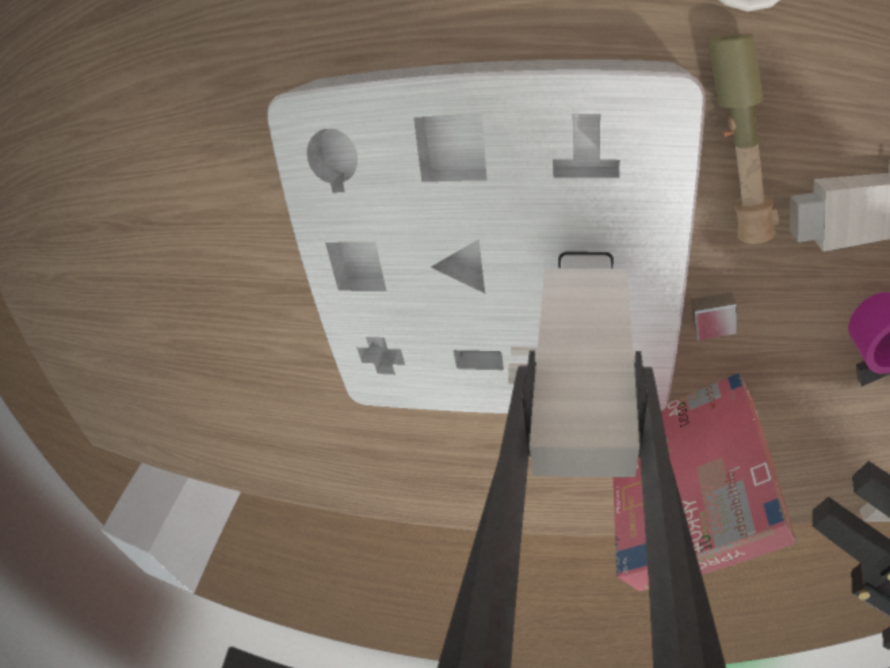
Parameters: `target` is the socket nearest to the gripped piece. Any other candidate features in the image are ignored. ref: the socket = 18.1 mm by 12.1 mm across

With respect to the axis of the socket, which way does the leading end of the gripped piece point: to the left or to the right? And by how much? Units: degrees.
0°
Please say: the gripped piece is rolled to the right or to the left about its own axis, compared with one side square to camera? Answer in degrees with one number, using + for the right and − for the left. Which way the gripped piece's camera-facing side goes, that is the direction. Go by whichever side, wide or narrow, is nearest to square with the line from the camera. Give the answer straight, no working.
0
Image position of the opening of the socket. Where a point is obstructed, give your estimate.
(585, 267)
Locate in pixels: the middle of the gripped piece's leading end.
(585, 267)
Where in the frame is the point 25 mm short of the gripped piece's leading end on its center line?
(585, 312)
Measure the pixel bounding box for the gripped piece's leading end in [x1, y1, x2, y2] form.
[562, 255, 609, 280]
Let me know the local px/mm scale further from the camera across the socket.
2.6
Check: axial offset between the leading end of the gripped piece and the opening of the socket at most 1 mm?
Yes
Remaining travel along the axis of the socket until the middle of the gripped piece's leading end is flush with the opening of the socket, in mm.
0 mm
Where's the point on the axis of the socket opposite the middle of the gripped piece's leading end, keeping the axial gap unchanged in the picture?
(585, 267)
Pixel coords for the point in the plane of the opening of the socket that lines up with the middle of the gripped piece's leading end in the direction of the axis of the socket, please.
(585, 267)
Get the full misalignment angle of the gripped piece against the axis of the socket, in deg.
0
